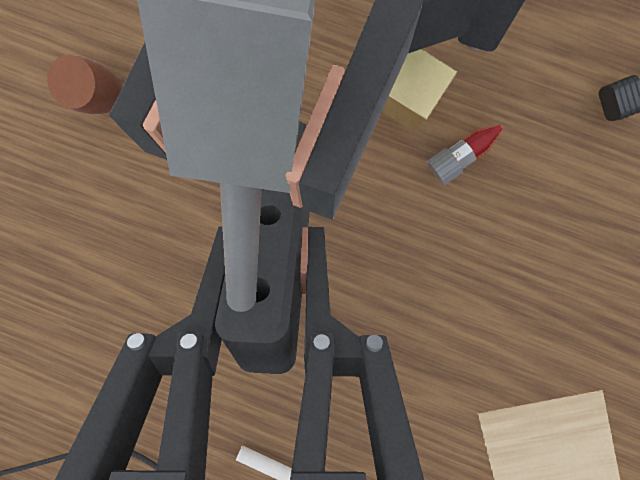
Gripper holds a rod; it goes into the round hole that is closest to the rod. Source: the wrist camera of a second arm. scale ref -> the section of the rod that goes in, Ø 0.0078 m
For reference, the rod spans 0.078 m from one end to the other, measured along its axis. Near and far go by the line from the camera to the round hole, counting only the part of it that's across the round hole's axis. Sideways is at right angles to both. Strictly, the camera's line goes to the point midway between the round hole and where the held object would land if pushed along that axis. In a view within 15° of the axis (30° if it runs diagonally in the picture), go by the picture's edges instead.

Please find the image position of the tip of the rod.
[241, 298]
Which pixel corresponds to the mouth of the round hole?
[256, 289]
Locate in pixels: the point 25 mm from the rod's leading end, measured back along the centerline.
[241, 242]
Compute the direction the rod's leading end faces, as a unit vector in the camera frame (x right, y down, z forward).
[-0.15, 0.62, 0.77]
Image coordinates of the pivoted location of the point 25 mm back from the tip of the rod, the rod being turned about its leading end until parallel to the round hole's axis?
[221, 251]
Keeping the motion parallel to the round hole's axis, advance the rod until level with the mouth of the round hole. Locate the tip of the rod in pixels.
[247, 313]
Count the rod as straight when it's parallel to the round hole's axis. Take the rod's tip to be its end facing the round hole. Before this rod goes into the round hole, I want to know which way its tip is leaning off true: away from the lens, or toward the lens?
Toward the lens
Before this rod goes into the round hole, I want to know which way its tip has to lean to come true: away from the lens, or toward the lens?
Away from the lens
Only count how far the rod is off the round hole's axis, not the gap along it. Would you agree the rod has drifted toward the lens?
Yes
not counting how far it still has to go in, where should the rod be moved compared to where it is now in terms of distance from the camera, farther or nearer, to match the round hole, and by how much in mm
farther, 6.3 mm
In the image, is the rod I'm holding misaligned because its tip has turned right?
No
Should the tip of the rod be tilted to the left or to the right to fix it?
The tip should be tilted to the right.
